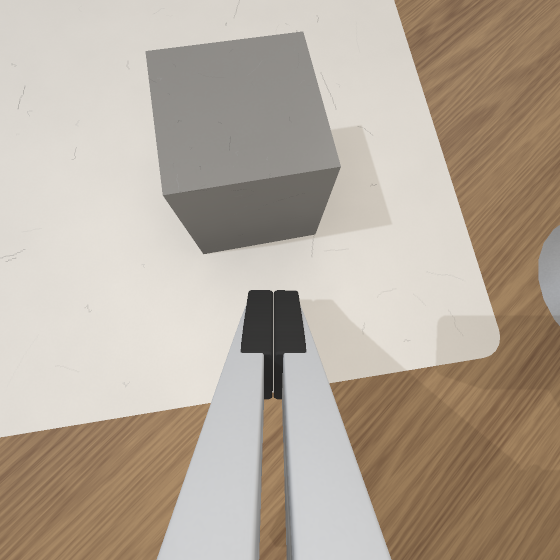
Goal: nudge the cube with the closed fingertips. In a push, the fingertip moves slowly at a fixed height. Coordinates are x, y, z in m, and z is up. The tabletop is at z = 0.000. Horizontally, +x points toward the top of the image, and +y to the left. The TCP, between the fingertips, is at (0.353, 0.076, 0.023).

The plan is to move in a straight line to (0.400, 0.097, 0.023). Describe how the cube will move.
It slides, and turns clockwise by about 20° (seen from above).

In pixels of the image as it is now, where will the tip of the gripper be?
(221, 196)

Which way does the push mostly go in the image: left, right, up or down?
up

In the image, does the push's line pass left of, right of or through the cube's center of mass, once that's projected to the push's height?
Left of it
